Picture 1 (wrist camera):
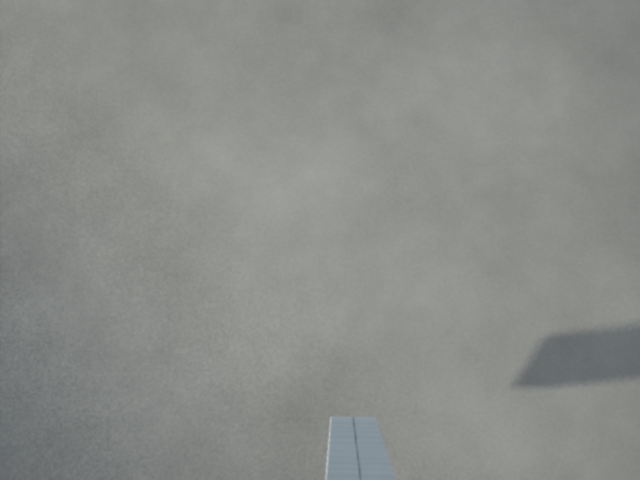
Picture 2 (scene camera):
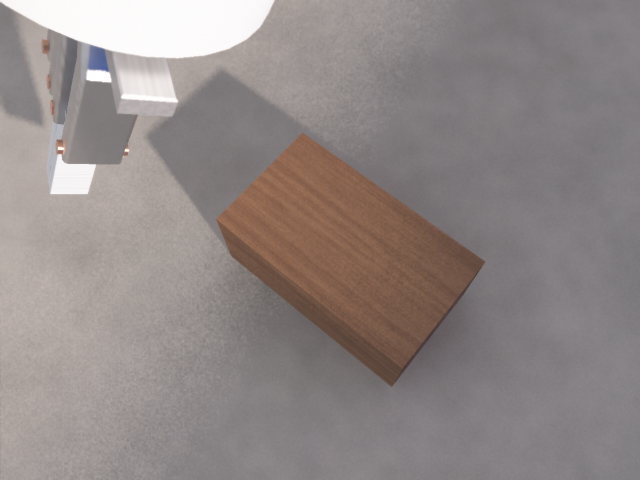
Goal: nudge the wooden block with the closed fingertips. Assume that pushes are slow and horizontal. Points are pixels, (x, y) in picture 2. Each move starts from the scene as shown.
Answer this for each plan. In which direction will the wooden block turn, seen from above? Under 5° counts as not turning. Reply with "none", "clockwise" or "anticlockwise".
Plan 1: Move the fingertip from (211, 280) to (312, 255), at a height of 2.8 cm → clockwise
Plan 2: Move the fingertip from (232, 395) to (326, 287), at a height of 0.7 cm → none
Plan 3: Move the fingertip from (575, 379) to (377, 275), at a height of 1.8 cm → none
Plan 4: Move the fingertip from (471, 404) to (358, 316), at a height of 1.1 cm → clockwise
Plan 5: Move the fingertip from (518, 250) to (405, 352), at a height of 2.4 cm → clockwise
